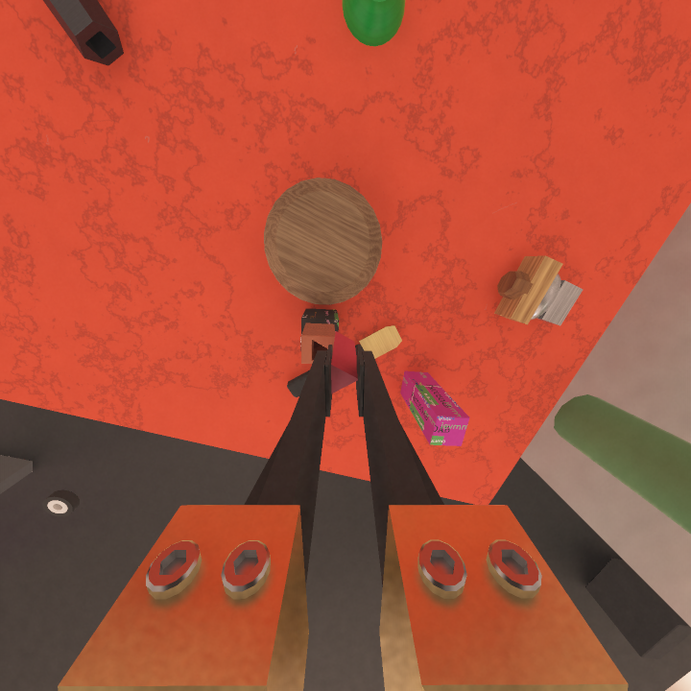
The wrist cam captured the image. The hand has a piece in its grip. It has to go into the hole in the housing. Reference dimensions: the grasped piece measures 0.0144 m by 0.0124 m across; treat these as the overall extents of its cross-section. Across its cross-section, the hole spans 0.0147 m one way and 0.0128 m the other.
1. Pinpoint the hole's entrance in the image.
(318, 350)
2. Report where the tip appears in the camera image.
(342, 341)
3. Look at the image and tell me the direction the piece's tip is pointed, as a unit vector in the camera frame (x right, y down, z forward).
[0.00, -0.31, 0.95]
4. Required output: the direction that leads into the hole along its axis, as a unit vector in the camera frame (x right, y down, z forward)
[-0.07, -0.31, 0.95]
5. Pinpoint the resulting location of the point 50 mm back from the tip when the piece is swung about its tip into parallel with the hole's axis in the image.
(348, 372)
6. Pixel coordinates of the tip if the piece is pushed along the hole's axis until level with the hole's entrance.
(341, 341)
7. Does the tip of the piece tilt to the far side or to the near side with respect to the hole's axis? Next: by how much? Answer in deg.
Far side, 0.2 degrees
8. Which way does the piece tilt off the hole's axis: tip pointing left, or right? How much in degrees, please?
Right, 3.9 degrees
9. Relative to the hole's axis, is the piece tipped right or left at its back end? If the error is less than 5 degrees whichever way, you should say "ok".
ok
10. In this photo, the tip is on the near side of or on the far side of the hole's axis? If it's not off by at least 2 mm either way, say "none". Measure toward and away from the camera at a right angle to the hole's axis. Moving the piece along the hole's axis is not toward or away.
Near side
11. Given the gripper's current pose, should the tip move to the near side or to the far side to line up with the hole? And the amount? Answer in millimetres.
Far side, 6 mm
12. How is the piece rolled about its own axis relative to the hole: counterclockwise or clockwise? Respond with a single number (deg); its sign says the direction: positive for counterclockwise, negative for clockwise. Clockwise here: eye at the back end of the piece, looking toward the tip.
3.3
